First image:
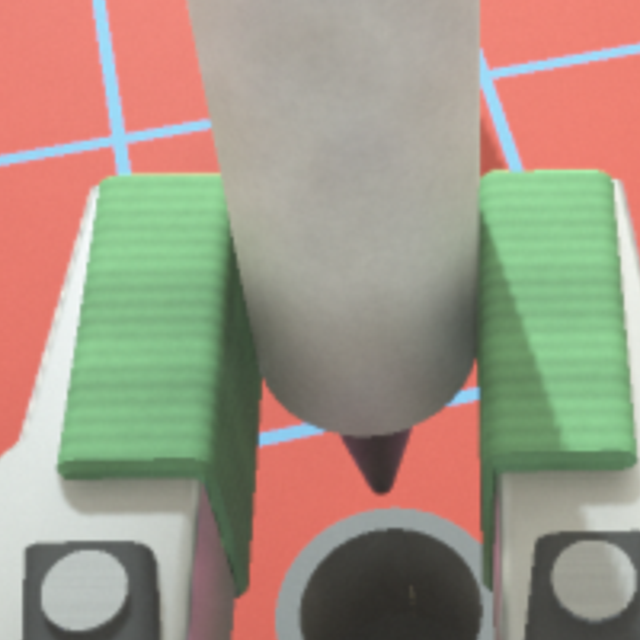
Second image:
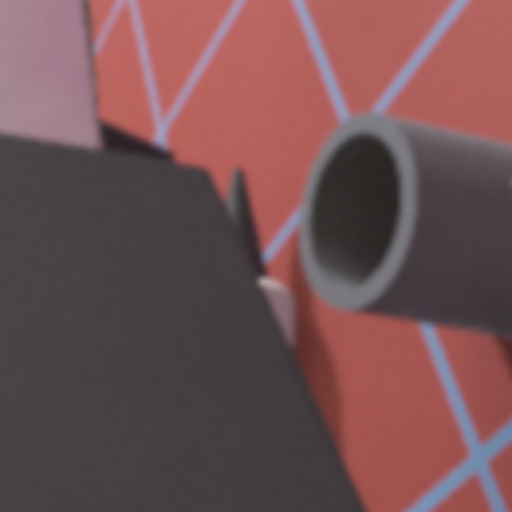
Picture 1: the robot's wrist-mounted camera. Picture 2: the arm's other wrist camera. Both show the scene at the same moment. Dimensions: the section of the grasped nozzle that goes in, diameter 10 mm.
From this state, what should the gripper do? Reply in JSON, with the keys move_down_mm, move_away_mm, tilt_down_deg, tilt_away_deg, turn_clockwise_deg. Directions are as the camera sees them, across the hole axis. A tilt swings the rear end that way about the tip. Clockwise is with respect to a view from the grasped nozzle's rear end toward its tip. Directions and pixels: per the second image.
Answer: {"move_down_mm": 1.2, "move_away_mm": -0.8, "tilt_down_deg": 0, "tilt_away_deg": 0, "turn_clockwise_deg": 0}
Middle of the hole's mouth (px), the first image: (391, 610)
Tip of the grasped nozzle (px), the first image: (381, 484)
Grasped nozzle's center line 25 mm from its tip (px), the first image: (364, 306)
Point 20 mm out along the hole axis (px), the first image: (381, 508)
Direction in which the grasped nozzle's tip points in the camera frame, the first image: [-0.02, 0.61, 0.79]
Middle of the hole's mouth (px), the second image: (353, 209)
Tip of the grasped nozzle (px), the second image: (171, 161)
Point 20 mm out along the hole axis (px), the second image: (184, 175)
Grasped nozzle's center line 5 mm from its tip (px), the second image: (127, 151)
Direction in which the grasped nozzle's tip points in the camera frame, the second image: [0.94, 0.21, 0.28]
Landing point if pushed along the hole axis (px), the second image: (351, 197)
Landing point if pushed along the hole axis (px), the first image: (391, 596)
